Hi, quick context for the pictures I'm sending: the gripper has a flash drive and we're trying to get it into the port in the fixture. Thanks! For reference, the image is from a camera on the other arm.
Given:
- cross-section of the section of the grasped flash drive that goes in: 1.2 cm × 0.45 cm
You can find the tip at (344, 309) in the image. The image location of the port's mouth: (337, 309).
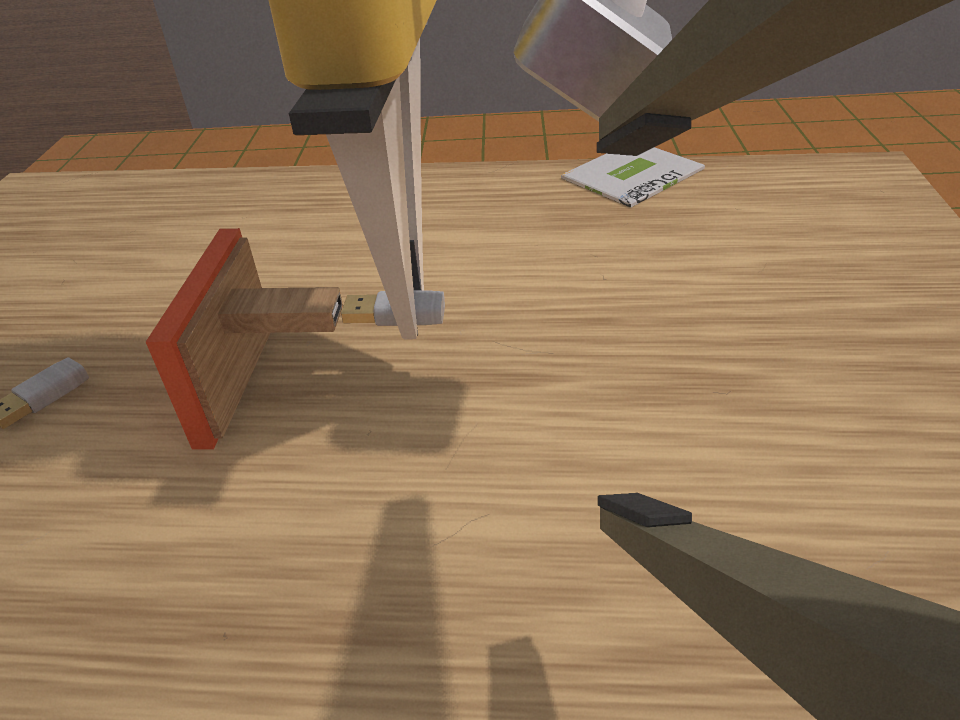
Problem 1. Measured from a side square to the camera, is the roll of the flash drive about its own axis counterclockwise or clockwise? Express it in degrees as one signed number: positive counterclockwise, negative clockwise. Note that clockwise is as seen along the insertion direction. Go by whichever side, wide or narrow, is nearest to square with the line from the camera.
35

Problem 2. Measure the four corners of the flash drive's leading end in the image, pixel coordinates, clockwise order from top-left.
(346, 294), (348, 304), (342, 323), (340, 313)

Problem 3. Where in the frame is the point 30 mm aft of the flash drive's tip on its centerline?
(426, 307)

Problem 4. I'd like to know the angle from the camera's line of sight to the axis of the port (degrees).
75°

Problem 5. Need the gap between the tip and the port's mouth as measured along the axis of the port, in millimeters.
2.9 mm

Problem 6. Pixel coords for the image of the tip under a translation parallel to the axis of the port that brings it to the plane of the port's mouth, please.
(337, 309)

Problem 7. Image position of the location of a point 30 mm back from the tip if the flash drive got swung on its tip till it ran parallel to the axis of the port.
(426, 307)
